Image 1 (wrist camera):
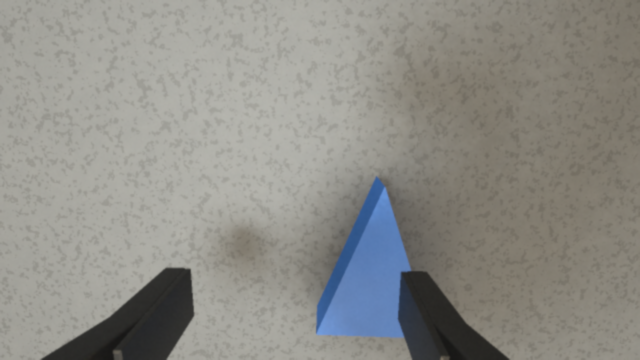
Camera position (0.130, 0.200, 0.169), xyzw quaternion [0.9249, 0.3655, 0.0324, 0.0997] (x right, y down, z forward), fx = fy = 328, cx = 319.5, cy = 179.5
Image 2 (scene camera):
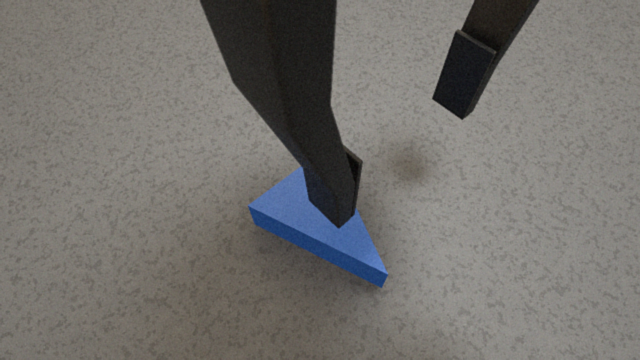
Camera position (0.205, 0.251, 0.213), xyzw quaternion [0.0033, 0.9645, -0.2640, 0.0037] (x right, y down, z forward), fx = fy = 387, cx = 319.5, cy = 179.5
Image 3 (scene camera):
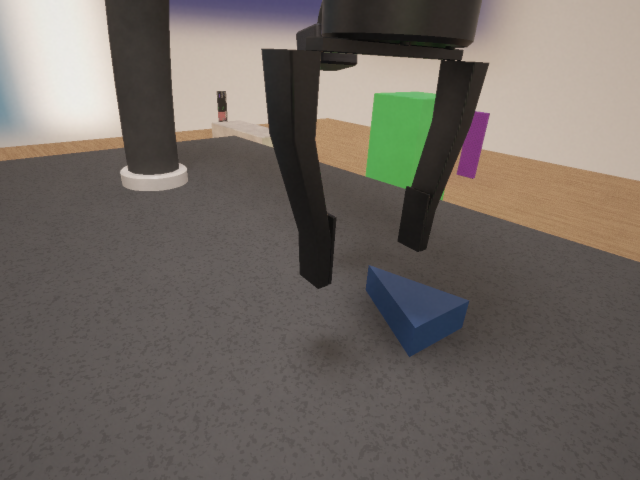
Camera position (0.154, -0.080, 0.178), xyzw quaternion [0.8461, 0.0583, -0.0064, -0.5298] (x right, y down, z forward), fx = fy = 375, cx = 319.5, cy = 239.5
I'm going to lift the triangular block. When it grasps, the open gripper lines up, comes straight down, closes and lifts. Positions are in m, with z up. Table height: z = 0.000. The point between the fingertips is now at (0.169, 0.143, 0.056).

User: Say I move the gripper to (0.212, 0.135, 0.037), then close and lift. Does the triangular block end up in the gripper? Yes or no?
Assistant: No
